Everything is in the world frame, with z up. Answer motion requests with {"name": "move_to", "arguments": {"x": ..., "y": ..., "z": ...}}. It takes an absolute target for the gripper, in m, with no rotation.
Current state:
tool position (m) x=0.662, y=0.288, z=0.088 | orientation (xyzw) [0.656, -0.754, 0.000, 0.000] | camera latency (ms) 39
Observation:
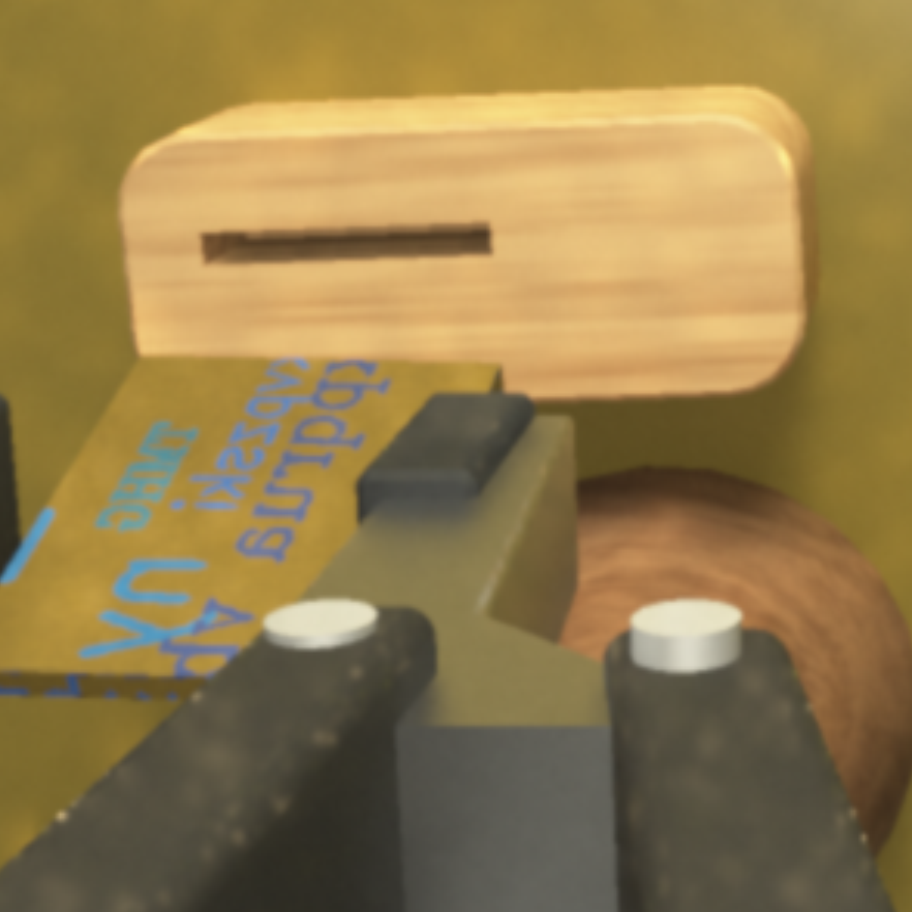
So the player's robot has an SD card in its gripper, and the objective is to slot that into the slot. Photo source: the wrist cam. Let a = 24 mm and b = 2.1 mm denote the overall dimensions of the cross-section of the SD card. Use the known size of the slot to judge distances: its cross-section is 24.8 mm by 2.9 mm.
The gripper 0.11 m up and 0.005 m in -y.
{"name": "move_to", "arguments": {"x": 0.662, "y": 0.283, "z": 0.198}}
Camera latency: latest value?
39 ms
